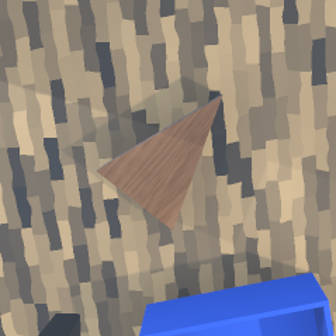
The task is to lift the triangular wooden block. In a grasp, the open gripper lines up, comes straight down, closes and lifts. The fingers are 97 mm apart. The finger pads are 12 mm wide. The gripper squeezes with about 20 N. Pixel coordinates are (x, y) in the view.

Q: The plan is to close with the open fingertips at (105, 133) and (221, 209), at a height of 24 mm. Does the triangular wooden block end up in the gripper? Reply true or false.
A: false
